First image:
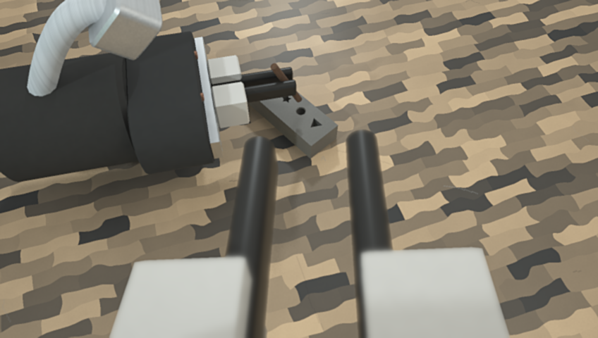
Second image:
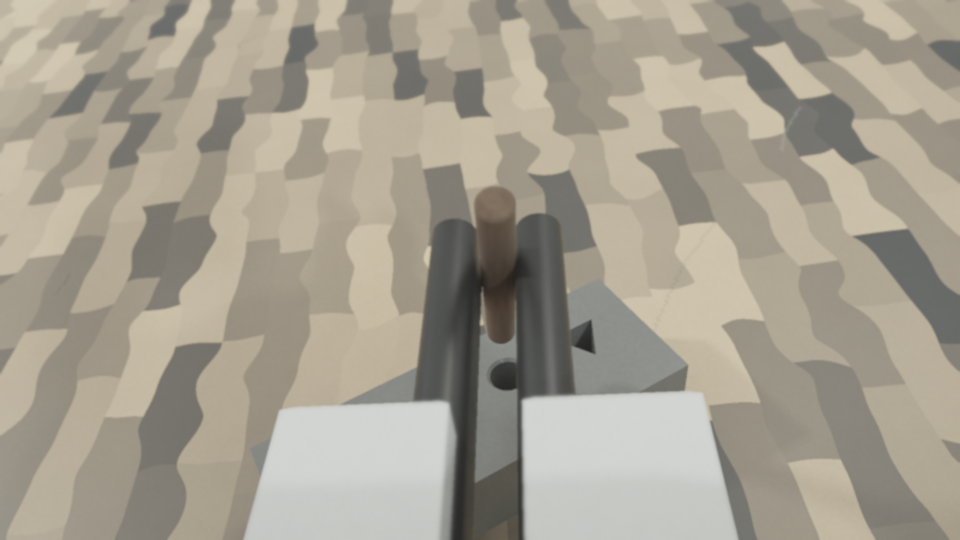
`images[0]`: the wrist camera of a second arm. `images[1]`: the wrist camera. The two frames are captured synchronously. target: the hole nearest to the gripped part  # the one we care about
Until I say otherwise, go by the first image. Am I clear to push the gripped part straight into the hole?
No. Swing the gripped part's top 22° right and 9° farther from the camera, pivoting on its tip. Shift the gripped part 1.2 mm right. Then slide it straight in.
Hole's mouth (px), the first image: (300, 111)
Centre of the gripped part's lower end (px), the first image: (299, 99)
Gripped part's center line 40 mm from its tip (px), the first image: (275, 68)
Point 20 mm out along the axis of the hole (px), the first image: (301, 92)
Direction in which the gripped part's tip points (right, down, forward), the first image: [0.37, 0.36, 0.86]
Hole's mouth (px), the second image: (507, 374)
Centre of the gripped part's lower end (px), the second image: (501, 331)
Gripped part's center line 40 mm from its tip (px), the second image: (495, 213)
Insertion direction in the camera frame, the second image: [0.10, 0.73, 0.68]
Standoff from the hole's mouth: 12.4 mm
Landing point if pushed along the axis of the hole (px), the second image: (507, 379)
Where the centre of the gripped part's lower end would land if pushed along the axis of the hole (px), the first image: (299, 111)
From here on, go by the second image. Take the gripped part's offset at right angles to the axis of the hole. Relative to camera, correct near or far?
Far
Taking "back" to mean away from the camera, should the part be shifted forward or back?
back
